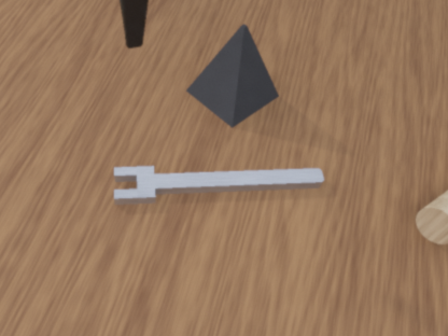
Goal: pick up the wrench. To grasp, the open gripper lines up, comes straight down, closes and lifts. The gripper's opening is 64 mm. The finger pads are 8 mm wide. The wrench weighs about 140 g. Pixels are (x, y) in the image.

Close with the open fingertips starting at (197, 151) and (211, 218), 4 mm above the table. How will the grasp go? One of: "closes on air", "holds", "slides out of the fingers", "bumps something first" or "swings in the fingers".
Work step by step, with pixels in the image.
Way in: clear.
The fingers overlap it by 4 mm from their tips.
Width at the pads: 13 mm
Once gripped, the pads press on it head-on.
Weight: about 140 g
Center of mass: (209, 182), 5 mm horizontally from the middle of where it's gripped
The pads can hold that.
Answer: holds
